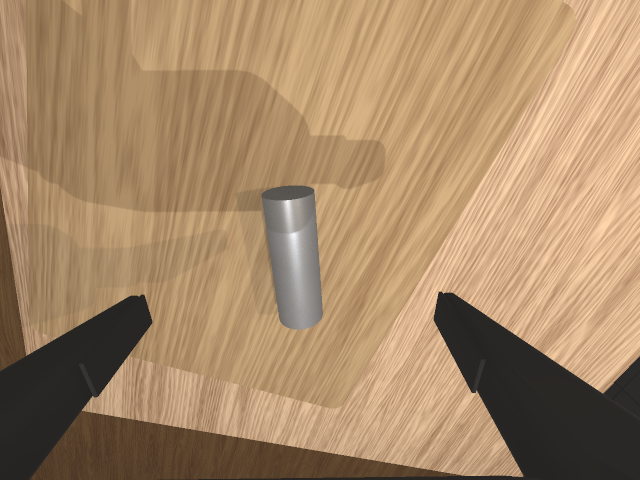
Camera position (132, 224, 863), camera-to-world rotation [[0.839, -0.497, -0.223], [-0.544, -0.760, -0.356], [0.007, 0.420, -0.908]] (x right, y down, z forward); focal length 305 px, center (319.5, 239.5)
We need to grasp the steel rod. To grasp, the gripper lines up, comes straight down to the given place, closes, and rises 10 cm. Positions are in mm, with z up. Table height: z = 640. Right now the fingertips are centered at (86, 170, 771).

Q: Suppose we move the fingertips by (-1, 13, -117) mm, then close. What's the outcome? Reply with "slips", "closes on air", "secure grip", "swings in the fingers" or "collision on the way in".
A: swings in the fingers

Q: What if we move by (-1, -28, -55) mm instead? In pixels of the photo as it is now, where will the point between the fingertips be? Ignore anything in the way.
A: (326, 282)

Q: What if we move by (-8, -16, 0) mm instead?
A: (299, 343)

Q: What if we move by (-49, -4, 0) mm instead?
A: (200, 366)

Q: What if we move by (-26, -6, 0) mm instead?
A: (247, 347)
